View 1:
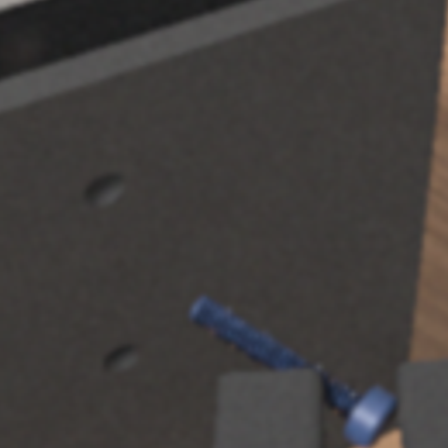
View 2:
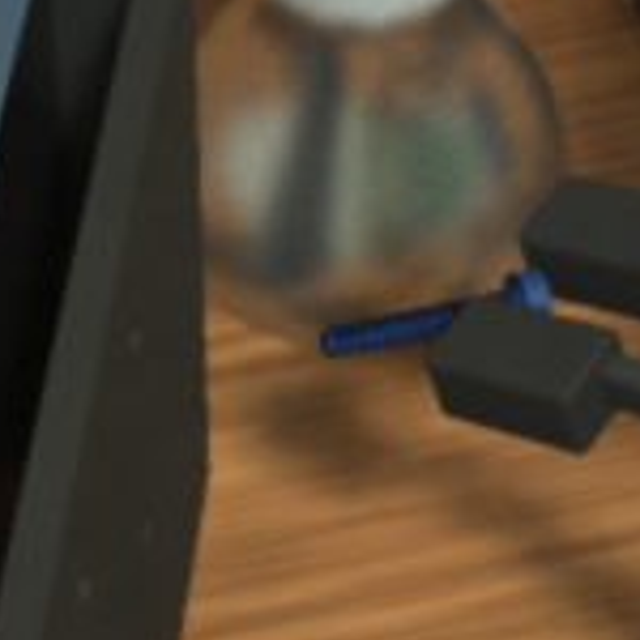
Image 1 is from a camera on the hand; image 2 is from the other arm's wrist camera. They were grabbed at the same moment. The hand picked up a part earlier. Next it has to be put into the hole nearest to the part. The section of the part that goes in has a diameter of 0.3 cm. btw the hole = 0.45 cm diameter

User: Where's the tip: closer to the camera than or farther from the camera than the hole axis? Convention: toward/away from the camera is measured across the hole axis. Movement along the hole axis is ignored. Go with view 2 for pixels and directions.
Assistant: Farther
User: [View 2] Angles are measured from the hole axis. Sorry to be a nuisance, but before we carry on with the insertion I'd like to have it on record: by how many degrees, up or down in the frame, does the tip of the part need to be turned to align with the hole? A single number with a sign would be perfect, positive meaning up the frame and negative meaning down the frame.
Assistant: +16°
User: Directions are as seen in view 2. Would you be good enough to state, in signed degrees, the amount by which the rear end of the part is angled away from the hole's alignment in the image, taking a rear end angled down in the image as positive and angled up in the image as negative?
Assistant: -16°
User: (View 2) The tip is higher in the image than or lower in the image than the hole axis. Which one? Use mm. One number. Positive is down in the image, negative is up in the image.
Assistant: -0.9
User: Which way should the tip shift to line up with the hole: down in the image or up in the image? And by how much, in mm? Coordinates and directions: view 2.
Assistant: Down, 0.9 mm
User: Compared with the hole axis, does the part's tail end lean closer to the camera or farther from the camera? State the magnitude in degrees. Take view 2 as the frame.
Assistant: Farther, 23 degrees
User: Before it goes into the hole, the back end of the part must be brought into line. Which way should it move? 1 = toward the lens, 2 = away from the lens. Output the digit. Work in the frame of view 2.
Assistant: 1
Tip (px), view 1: [199, 308]
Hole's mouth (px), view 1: [104, 190]
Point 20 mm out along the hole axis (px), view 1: [187, 329]
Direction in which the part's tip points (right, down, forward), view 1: [-0.81, -0.44, 0.39]
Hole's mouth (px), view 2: [134, 337]
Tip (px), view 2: [324, 344]
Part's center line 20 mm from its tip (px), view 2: [527, 300]
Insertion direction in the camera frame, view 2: [-0.98, -0.09, 0.16]
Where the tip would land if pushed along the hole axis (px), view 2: [139, 328]
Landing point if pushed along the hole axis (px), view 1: [128, 193]
